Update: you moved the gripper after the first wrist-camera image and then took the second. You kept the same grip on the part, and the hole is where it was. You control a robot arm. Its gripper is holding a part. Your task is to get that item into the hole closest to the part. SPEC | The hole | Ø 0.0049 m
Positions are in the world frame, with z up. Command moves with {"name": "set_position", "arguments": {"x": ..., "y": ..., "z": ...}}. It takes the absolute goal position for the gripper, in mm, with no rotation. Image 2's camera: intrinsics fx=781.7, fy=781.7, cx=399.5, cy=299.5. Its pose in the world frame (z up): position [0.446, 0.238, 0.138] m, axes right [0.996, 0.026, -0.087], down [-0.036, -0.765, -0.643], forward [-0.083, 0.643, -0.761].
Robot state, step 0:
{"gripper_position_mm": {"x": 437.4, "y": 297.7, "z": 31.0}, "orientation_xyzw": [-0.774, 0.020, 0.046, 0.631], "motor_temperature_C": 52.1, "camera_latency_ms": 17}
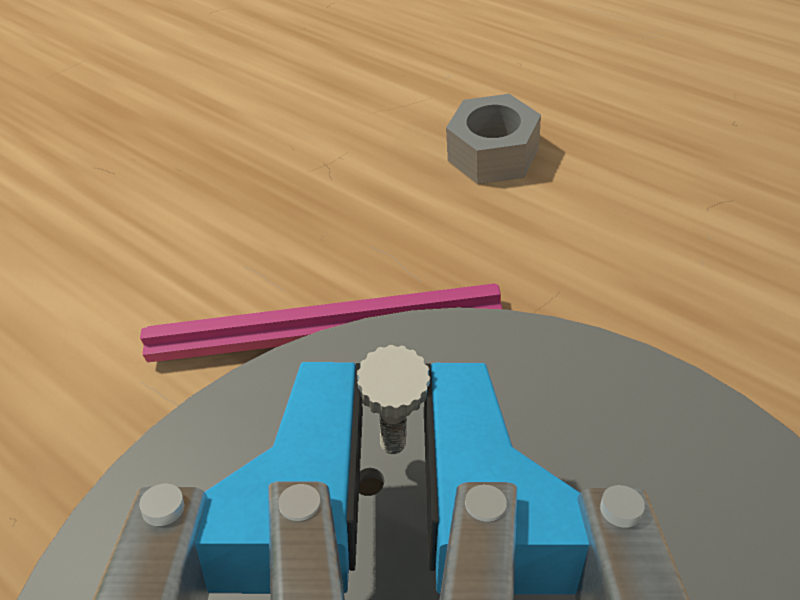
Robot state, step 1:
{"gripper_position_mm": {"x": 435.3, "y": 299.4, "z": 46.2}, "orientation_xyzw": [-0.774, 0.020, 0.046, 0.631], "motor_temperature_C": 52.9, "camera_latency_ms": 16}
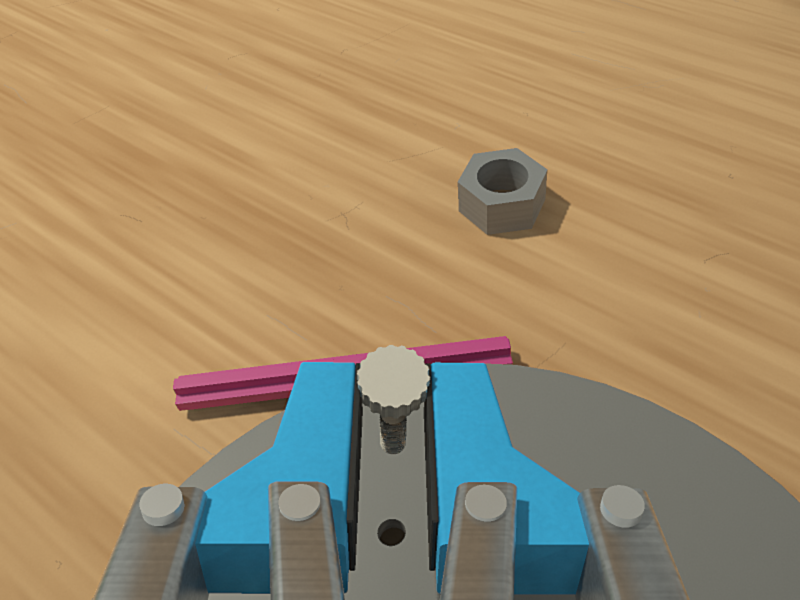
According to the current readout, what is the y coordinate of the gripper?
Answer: 299.4 mm

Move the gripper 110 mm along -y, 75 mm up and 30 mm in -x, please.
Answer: {"name": "set_position", "arguments": {"x": 405.3, "y": 189.4, "z": 121.2}}
